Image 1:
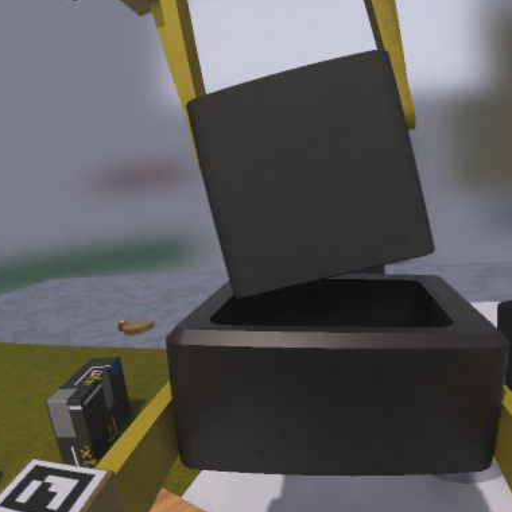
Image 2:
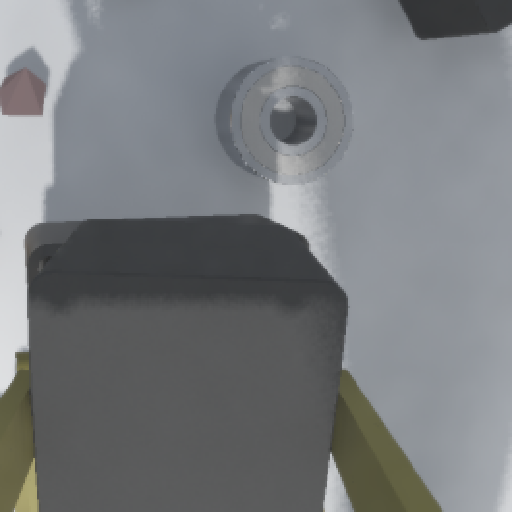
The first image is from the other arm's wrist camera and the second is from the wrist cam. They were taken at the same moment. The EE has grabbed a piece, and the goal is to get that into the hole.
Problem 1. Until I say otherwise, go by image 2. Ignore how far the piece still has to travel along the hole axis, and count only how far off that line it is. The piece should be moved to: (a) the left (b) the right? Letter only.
a

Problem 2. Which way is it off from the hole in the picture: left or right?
Right

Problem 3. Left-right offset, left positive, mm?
-1 mm

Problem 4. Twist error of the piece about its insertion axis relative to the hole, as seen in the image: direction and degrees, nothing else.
clockwise 2°

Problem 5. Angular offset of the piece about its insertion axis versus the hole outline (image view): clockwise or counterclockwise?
clockwise

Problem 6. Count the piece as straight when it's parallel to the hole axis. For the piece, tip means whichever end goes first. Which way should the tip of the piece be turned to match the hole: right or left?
Left

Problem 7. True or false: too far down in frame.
False

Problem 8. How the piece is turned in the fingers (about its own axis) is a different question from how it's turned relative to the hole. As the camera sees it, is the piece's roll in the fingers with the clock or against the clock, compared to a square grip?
with the clock
